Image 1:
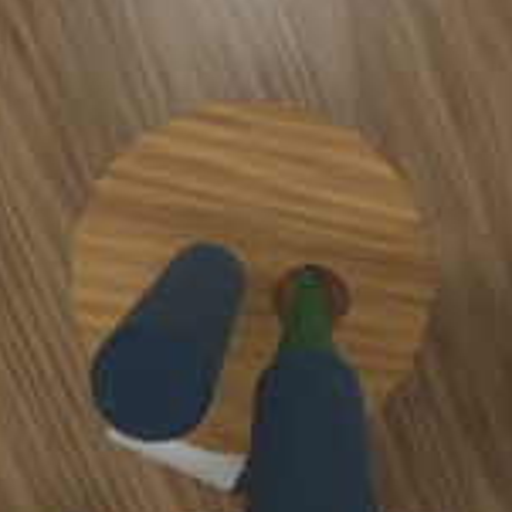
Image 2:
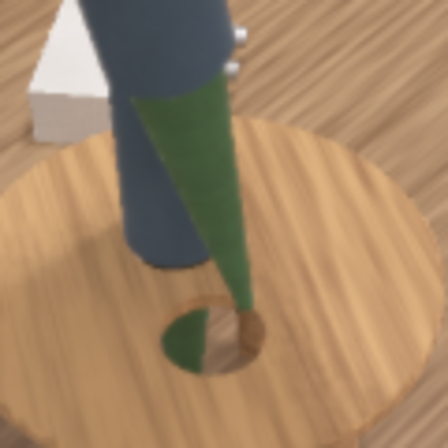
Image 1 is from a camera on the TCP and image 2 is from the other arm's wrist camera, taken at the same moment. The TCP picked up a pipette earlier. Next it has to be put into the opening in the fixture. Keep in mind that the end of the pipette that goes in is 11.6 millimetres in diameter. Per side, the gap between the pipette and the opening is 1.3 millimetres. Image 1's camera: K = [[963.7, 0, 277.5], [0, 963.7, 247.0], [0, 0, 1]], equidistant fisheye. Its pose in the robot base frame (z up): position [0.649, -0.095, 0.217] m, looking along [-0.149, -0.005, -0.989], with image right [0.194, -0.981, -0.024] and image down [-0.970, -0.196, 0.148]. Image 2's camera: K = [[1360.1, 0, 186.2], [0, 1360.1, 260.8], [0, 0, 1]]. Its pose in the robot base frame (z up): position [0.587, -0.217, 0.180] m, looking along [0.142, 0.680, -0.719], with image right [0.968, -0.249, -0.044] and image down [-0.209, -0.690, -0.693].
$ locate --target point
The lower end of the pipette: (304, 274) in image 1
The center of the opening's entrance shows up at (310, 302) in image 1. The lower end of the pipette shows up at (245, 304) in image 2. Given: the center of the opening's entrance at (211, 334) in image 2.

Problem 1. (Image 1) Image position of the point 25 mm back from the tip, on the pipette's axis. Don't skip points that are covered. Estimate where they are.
(306, 332)
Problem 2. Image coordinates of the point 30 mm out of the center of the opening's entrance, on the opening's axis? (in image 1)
(311, 343)
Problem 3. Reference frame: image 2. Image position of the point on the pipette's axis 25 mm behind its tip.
(207, 180)
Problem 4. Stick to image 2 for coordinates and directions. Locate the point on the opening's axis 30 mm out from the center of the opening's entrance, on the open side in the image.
(204, 163)
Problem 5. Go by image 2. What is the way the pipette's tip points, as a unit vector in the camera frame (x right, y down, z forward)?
[0.21, 0.61, 0.76]
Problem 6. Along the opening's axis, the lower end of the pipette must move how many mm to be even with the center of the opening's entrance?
1.8 mm
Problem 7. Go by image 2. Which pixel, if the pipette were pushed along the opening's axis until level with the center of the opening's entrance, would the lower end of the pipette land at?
(245, 314)
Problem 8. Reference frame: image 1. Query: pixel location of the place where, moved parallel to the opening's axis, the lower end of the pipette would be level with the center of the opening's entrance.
(304, 272)
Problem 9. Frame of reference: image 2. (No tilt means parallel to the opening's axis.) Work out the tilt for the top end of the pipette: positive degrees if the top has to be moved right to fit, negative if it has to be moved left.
+9.8°
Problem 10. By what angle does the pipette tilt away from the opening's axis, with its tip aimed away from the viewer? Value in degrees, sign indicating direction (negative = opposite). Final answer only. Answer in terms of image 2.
5.3
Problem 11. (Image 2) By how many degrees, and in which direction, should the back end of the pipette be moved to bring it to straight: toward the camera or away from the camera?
5.3°, away from the camera
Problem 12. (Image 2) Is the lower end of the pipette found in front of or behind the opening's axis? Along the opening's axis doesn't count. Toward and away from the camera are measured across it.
behind
